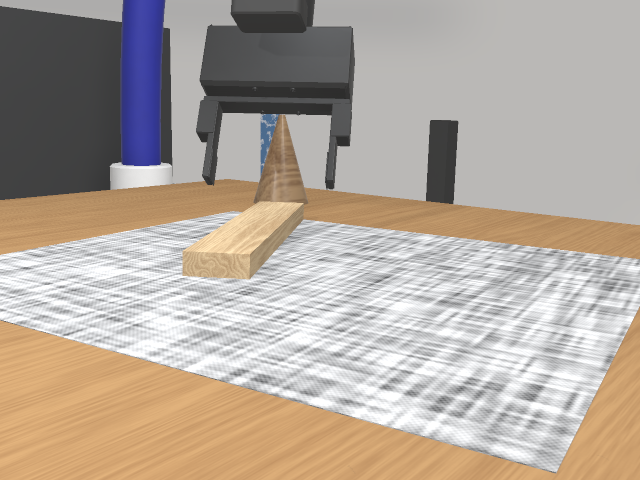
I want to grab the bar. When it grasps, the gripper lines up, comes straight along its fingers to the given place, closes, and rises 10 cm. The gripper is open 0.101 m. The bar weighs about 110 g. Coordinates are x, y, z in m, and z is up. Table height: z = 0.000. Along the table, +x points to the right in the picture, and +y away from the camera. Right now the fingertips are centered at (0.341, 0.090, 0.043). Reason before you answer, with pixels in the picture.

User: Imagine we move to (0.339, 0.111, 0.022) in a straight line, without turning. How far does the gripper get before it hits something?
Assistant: Path of the gripper's tip: (268, 183) to (268, 204)
Height above the table: 0.043 m to 0.022 m
Nothing is in the way.
Answer: All the way
